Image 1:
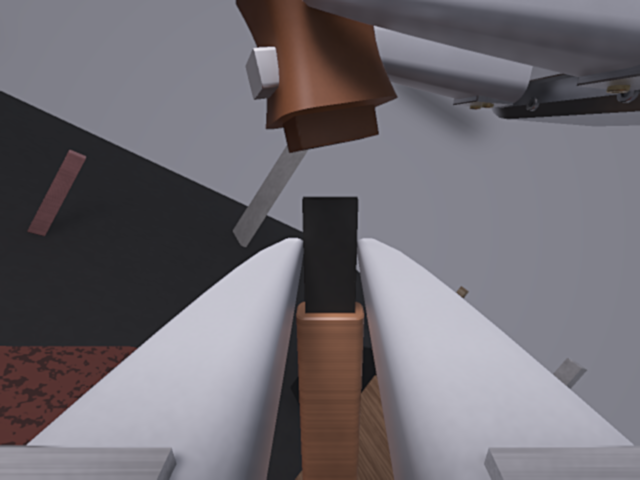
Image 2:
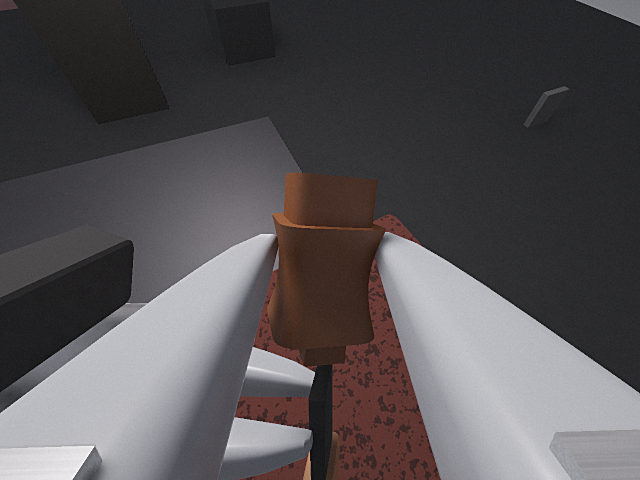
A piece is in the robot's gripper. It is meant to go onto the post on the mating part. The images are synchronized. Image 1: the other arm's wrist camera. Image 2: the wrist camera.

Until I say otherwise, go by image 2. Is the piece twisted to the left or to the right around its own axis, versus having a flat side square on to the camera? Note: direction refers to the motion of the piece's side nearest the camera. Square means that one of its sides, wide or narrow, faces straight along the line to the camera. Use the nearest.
Right
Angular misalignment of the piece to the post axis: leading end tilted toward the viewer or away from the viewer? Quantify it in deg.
Toward, 10.4°
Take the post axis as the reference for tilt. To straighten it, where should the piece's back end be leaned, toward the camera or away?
It should be leaned toward the camera.
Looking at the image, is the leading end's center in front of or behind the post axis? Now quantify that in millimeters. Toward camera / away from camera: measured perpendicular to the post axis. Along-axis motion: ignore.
In front, 0.7 mm
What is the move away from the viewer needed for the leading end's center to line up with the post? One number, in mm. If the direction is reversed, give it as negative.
0.7
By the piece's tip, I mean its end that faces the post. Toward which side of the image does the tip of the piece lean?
Left
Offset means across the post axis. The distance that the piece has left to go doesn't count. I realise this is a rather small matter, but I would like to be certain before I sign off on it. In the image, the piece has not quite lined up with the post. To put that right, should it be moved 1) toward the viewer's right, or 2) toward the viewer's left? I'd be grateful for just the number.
1
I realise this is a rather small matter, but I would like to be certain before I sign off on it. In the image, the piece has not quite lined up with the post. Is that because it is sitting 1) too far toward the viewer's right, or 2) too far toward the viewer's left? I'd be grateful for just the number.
2
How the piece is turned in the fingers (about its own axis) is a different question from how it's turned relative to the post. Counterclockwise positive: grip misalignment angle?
+14.8°
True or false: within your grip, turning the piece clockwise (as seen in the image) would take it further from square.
False
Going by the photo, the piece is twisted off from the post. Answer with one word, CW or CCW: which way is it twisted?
CCW
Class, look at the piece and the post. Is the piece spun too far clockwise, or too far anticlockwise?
anticlockwise
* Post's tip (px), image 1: (330, 198)
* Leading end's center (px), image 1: (333, 144)
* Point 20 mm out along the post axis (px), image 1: (330, 131)
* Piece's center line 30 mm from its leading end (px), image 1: (312, 32)
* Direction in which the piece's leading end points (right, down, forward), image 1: [0.19, 0.95, 0.24]
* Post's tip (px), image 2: (321, 379)
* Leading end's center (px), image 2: (315, 343)
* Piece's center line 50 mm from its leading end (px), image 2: (327, 194)
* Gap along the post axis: 16.5 mm
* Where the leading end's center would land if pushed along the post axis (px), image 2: (316, 381)
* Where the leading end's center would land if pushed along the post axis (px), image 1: (333, 199)
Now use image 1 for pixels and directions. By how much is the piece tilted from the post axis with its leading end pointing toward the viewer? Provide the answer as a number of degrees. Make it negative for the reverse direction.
2.9
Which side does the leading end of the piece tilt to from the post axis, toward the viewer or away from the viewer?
Toward
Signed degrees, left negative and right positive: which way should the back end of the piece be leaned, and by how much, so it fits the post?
+11.3°
